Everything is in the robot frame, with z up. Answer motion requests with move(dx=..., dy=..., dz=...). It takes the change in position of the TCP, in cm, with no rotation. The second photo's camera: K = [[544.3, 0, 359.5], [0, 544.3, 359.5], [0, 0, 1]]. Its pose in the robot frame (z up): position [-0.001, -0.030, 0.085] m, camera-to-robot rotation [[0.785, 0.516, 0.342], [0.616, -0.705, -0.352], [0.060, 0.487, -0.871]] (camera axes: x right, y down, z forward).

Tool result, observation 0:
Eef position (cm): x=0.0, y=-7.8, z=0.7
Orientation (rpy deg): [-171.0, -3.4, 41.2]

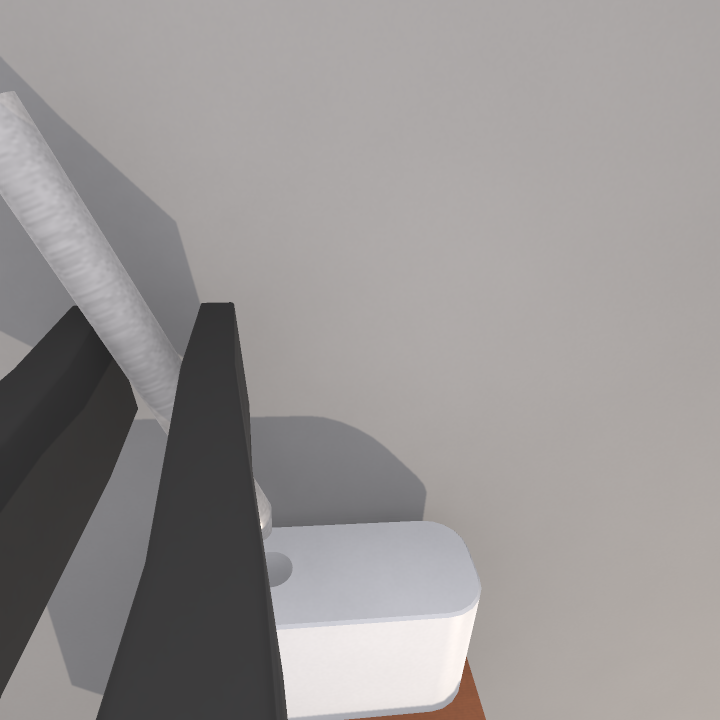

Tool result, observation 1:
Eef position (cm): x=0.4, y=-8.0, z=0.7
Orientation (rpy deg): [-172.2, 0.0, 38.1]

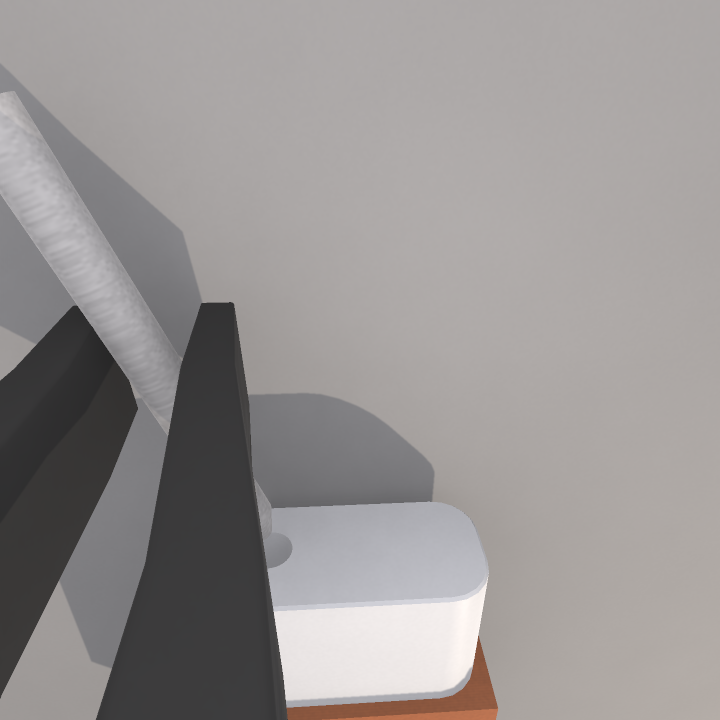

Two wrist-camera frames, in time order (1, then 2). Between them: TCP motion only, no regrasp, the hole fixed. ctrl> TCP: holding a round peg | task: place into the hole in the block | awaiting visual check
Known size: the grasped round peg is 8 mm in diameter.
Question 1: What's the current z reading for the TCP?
0.7
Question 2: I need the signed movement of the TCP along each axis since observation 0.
x=0.4, y=-0.2, z=0.0
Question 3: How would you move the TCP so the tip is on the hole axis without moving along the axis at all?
move(dx=0.1, dy=0.1, dz=0.2)
